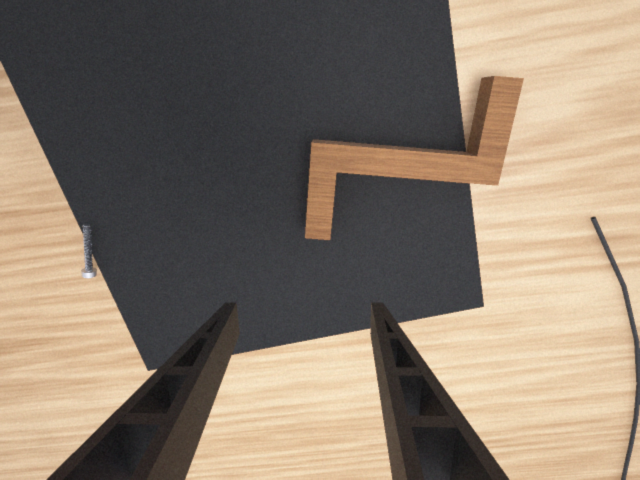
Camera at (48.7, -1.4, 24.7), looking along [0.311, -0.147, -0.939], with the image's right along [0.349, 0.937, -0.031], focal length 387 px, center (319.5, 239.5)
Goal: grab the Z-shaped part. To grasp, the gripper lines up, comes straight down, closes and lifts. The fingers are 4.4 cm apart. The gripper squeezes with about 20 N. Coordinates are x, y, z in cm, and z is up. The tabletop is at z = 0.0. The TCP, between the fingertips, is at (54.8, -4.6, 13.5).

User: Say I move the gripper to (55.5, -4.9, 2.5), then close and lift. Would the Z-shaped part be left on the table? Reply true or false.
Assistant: true

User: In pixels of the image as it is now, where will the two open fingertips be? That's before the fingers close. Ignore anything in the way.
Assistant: (280, 233) and (352, 232)

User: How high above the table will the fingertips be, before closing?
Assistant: 2.5 cm
